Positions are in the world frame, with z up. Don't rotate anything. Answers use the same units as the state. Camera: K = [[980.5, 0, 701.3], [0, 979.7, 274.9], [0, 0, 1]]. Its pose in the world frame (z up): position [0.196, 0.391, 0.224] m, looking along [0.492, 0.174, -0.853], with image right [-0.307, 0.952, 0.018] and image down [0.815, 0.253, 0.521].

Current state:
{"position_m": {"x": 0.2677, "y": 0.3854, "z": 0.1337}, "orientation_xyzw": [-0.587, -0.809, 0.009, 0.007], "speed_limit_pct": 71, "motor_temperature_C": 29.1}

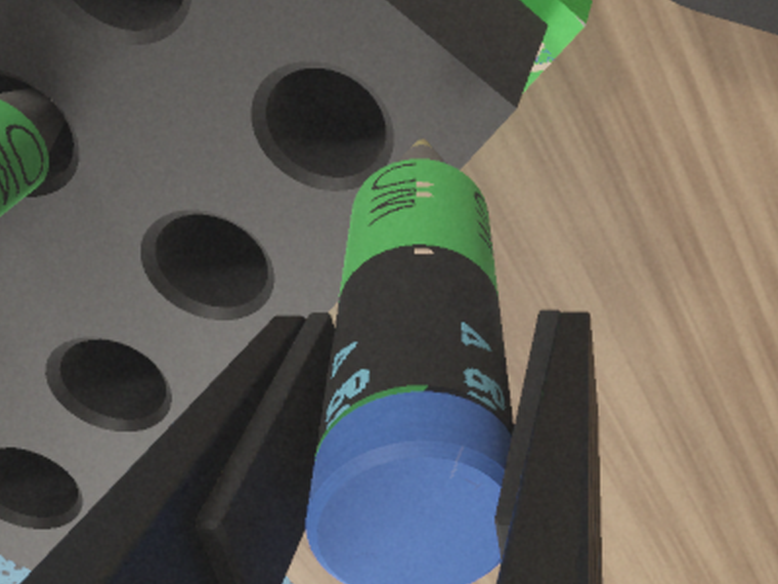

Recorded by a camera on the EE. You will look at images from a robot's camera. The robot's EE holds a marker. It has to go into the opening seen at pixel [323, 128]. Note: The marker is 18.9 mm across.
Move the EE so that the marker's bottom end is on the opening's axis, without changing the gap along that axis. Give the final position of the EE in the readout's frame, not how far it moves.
{"x": 0.2732, "y": 0.3677, "z": 0.1337}
